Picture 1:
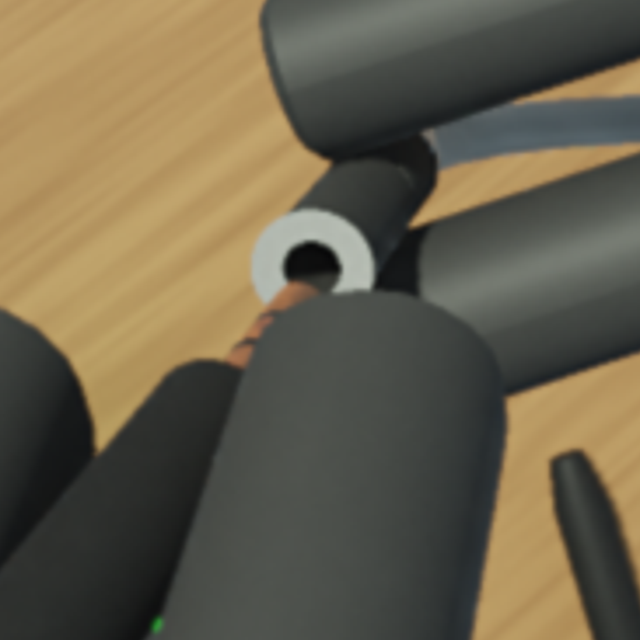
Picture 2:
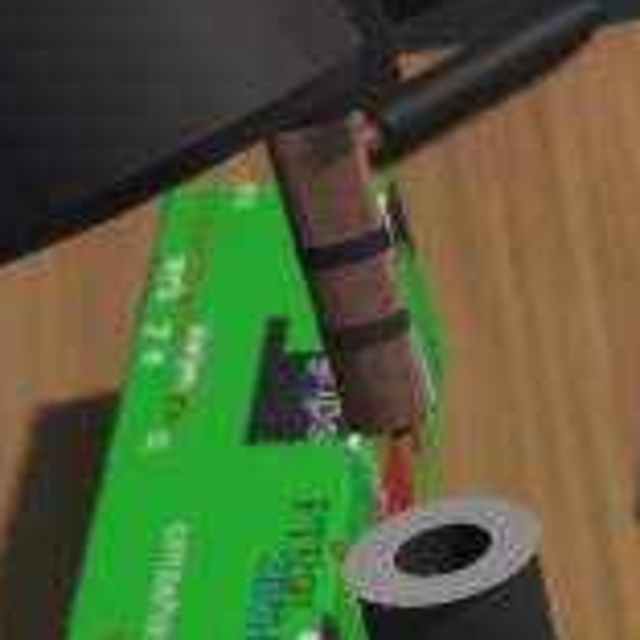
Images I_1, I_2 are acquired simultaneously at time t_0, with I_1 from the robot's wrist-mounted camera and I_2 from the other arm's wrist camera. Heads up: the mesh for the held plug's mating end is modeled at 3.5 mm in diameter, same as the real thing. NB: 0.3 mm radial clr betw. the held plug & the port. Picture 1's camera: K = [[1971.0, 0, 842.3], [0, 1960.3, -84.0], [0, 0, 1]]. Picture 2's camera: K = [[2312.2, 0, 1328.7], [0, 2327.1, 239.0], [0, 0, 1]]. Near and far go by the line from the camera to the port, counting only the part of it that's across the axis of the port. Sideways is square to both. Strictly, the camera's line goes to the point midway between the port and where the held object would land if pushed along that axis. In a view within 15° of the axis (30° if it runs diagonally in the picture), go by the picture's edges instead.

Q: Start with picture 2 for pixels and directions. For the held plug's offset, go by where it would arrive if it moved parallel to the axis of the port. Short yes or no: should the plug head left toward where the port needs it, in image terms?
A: No
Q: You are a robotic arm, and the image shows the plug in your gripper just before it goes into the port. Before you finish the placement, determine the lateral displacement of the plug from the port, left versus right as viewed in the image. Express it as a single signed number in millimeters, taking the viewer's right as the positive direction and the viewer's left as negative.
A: -1 mm
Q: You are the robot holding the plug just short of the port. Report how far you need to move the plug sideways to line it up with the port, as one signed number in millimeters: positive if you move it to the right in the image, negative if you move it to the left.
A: +1 mm
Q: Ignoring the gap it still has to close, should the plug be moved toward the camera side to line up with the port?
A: No
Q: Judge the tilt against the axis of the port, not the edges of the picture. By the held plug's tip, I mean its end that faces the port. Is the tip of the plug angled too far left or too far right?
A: Too far right
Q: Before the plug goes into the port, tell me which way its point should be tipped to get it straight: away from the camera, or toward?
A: Away
